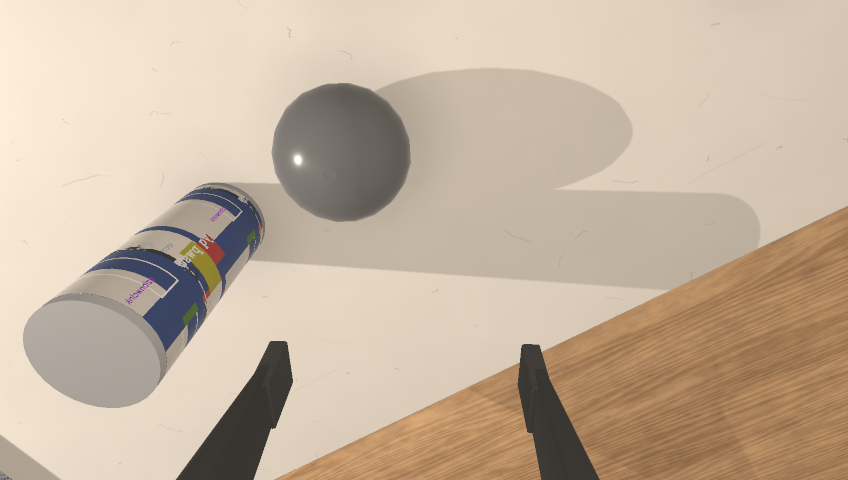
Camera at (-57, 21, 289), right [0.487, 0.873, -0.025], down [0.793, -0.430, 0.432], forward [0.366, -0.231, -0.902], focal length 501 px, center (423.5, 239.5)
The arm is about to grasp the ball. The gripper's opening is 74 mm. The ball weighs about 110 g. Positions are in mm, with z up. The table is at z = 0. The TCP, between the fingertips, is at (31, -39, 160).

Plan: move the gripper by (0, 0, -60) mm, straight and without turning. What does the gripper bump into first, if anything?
Nothing

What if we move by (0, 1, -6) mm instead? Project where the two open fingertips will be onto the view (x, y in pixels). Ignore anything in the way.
(296, 349) and (517, 352)

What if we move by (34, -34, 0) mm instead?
(270, 461) and (473, 465)

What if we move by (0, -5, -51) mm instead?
(313, 287) and (491, 289)

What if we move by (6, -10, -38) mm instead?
(305, 320) and (489, 322)

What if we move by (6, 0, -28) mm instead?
(319, 325) and (515, 328)

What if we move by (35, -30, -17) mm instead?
(292, 423) and (480, 426)

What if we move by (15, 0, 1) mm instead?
(316, 394) and (538, 397)

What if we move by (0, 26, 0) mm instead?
(358, 330) and (596, 333)
